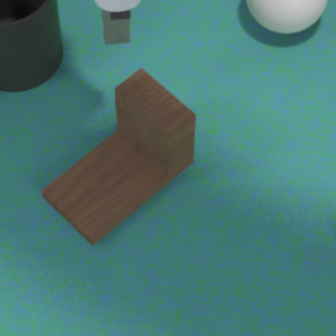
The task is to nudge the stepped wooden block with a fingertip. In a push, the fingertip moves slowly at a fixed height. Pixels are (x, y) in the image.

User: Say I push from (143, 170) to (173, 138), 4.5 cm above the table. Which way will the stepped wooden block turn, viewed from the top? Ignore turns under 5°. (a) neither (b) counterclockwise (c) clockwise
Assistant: b
